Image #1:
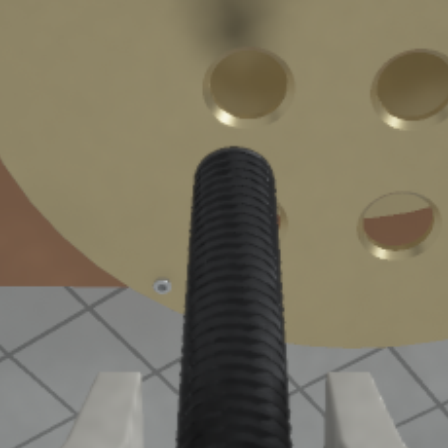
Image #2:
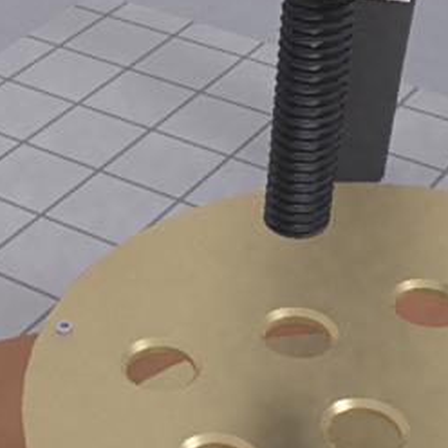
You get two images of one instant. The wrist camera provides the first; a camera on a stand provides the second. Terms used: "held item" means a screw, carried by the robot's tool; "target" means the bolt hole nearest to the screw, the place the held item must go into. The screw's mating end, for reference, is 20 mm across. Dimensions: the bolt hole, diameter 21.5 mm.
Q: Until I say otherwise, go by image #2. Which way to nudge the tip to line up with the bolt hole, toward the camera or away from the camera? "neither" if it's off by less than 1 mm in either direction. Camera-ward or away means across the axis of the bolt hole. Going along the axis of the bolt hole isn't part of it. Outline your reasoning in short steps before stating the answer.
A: Image #2: tip at (295, 221), bolt hole at (298, 332)
Image #1: tip at (234, 179), bolt hole at (248, 88)
Let g be the gap along the axis, d the offset away from image #2's camera, and s the offset to the right in image #2
s ≈ -4.5 mm
In image #2 it looks 32.5 mm out along the axis: 0.78 g + 0.63 d = 32.5
In image #1 it looks -4.1 mm across the axis (right is positive): -0.85 d + 0.52 s = -4.1
Solving: g = 40.0 mm, d = 2.1 mm
So: Toward
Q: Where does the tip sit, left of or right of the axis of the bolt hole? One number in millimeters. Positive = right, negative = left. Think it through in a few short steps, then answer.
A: Tip at (295, 221), bolt hole at (298, 332)
Gap along the axis ≈ 40.3 mm
Pushed straight in, it lands at (284, 326)
Its miss has a component of 14.5 px left
Scale that way ≈ 3.19 px/mm
Offset = 14.5 / 3.19 = 4.5 mm
So: -4.5
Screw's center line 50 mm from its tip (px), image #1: (234, 320)
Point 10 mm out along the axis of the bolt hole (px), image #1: (249, 106)
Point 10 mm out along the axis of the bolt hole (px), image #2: (301, 307)
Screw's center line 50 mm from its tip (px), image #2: (312, 66)
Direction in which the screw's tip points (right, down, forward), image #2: [0.01, 0.73, 0.68]
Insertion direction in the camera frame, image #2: [0.01, 0.73, 0.68]
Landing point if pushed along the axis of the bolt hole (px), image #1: (234, 98)
